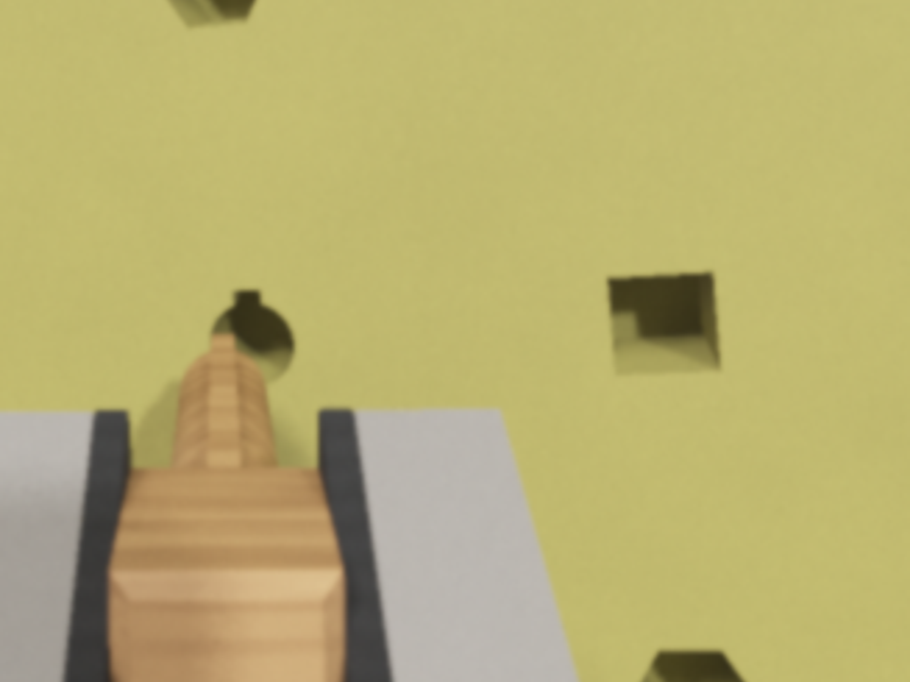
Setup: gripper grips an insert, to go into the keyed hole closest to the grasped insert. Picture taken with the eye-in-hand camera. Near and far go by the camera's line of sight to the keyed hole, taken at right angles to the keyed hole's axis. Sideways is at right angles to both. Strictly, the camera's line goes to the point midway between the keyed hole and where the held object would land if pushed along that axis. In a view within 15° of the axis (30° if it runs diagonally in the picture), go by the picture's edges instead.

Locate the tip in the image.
(223, 392)
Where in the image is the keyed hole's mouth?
(252, 344)
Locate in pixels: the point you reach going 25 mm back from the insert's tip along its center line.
(224, 471)
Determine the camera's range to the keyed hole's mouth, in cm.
14.3 cm
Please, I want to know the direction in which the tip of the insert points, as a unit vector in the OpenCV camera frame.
[0.04, -0.03, 1.00]
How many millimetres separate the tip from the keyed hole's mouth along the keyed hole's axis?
15 mm
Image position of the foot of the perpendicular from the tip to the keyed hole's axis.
(223, 392)
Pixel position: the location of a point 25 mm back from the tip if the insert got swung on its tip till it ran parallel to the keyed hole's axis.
(158, 500)
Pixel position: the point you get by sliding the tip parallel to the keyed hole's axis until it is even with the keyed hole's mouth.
(251, 344)
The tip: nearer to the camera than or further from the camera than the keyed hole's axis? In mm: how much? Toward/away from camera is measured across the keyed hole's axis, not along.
0 mm
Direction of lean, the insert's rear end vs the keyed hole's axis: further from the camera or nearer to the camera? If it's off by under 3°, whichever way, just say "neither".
Nearer
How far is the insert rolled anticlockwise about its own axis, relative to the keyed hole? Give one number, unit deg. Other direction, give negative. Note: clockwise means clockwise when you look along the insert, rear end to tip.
-5
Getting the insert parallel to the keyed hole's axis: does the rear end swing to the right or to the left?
Left
